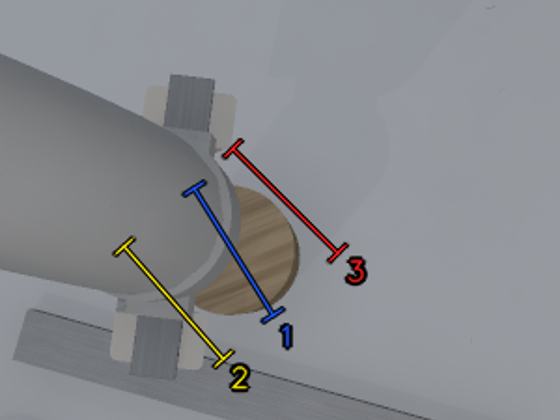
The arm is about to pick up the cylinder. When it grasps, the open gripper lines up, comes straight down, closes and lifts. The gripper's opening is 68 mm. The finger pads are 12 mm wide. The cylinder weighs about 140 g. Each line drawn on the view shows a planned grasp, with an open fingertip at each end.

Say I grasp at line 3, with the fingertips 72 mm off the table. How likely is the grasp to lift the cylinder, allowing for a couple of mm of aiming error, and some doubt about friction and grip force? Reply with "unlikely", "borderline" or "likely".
unlikely
